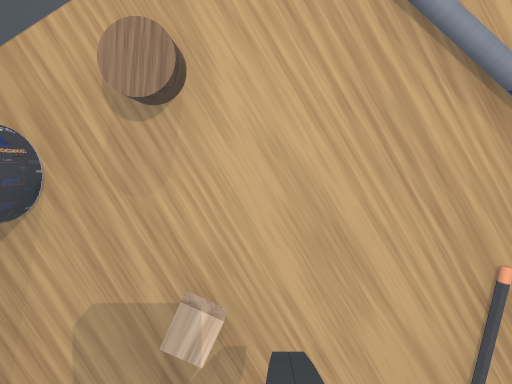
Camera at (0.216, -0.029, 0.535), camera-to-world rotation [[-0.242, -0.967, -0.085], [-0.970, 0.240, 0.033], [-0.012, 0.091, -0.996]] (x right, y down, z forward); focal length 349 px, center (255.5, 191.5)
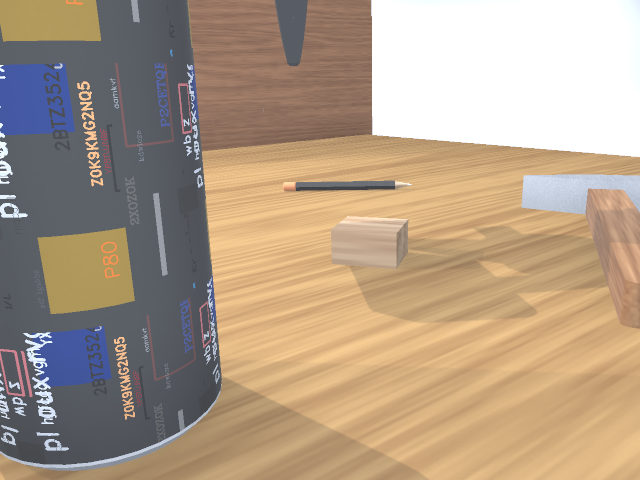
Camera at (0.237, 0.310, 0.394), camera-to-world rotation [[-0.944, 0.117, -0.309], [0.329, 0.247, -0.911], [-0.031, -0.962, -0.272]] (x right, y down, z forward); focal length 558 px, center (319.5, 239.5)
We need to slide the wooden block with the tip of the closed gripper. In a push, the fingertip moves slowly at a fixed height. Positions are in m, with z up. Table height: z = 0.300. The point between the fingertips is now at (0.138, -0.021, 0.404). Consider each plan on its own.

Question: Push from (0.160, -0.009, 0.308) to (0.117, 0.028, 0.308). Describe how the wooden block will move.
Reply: It slides, and turns clockwise by about 20° (seen from above).

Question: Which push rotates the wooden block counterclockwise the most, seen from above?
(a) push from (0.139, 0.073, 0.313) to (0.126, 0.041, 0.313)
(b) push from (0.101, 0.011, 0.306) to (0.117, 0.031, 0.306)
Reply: (b)

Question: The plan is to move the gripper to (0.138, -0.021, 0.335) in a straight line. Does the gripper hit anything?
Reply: No

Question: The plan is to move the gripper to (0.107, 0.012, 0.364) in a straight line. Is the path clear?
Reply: Yes

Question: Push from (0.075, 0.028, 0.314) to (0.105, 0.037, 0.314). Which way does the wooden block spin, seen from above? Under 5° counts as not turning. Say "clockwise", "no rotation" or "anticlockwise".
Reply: clockwise

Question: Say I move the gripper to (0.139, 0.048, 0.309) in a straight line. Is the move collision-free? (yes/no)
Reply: no

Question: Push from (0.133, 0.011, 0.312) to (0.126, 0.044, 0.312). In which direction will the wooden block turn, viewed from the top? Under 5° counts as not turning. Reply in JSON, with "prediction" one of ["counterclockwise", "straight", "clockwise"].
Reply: {"prediction": "counterclockwise"}

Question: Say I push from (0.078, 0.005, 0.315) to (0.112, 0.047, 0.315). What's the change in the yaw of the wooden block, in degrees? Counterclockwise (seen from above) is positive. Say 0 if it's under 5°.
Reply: -38

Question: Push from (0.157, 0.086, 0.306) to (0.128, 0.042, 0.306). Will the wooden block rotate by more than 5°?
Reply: Yes

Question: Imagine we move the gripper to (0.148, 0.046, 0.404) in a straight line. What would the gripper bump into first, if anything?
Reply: Nothing
